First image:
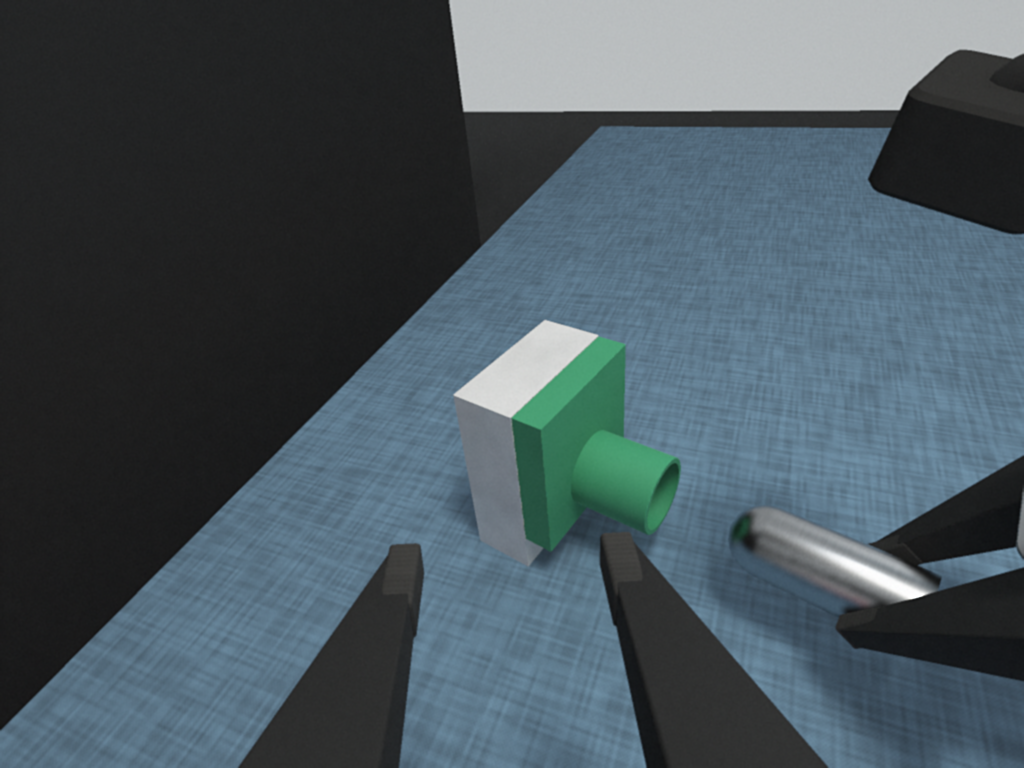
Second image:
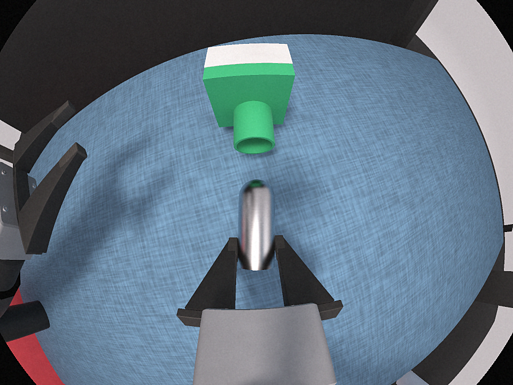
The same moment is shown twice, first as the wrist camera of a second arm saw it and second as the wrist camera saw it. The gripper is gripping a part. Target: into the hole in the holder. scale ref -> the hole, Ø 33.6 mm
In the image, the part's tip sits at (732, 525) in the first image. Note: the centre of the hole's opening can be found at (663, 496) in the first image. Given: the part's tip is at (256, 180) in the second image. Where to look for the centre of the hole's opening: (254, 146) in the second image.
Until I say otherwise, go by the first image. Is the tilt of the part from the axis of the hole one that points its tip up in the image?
yes
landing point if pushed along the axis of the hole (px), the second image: (254, 146)

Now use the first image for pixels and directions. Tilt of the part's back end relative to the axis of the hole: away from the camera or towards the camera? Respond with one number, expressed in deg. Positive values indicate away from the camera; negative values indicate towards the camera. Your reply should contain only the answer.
-3
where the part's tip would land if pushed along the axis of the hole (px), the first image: (663, 497)

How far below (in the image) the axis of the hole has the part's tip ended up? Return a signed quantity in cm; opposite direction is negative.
0.05
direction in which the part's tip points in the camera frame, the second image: [0.01, -0.98, 0.20]
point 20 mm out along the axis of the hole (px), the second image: (255, 166)
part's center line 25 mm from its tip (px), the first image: (789, 551)
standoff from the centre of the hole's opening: 3.27 cm
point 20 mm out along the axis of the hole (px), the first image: (704, 513)
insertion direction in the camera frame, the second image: [-0.05, -0.98, 0.18]

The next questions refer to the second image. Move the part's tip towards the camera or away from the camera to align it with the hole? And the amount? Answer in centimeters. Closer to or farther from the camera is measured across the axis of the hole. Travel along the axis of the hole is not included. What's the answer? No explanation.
0.12 cm towards

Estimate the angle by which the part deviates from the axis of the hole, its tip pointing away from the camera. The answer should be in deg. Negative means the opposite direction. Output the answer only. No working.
1
